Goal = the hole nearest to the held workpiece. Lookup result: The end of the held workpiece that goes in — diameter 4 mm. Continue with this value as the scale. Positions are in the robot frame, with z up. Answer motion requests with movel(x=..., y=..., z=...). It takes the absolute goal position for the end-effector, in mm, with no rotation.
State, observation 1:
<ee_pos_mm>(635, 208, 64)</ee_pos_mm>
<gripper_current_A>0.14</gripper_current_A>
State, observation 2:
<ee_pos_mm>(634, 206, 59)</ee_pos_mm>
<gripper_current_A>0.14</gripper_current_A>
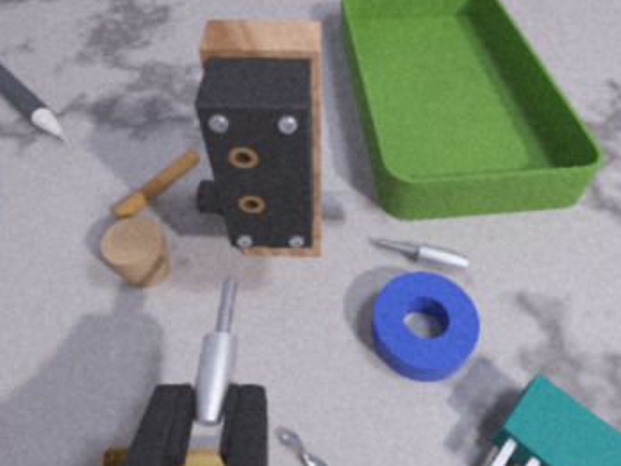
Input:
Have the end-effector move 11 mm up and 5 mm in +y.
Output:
movel(x=634, y=211, z=70)
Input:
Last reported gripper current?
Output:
0.14 A
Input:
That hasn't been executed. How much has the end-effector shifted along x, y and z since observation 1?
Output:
(-1, -2, -5)
